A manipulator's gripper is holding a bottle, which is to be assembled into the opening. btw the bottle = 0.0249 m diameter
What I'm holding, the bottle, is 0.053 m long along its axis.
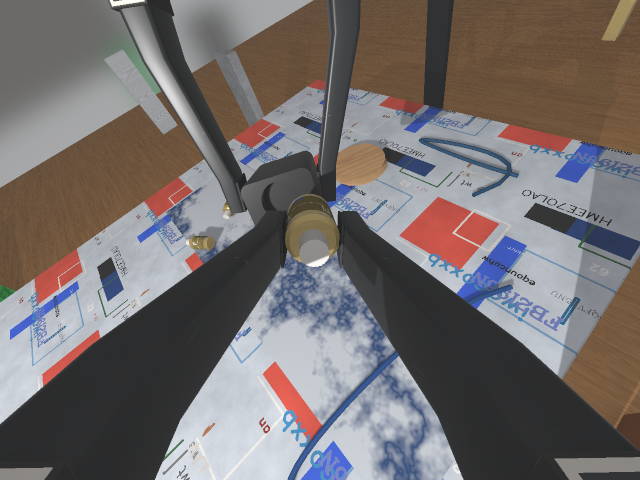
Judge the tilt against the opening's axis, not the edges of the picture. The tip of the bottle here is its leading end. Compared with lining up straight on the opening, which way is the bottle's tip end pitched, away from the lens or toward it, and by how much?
Away from the lens, 5.5°
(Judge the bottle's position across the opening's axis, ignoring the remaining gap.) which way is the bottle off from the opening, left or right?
right
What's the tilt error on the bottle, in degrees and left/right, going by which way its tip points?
2.5° left
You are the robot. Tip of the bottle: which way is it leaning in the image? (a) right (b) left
b
